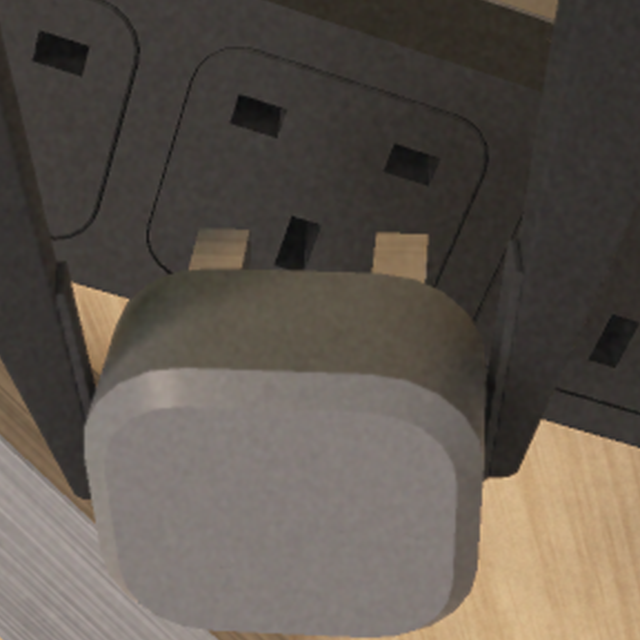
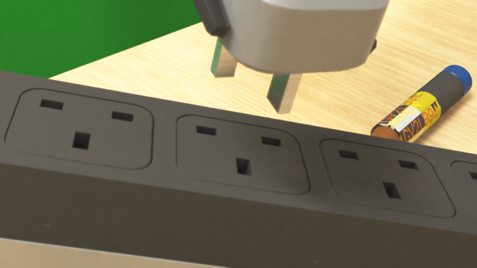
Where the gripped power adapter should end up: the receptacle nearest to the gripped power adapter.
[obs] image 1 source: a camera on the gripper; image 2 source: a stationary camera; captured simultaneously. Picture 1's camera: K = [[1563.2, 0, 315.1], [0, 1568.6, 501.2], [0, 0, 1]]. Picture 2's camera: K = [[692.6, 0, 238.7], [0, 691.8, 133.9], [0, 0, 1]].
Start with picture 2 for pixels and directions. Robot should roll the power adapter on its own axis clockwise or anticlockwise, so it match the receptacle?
clockwise
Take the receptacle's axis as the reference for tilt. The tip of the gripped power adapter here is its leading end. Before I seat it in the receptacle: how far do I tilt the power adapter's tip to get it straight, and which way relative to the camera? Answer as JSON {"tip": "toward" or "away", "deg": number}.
{"tip": "toward", "deg": 5}
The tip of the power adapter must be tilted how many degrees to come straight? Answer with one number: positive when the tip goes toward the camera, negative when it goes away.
+5°
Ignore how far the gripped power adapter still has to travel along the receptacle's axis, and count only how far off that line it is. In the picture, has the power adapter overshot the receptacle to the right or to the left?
It has overshot to the right.
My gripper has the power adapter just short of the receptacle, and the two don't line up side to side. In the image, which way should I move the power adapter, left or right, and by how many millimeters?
Left, 2 mm
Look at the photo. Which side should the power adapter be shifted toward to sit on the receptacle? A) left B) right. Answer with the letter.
A
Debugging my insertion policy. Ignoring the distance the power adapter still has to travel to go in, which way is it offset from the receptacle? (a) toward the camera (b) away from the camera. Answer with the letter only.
a
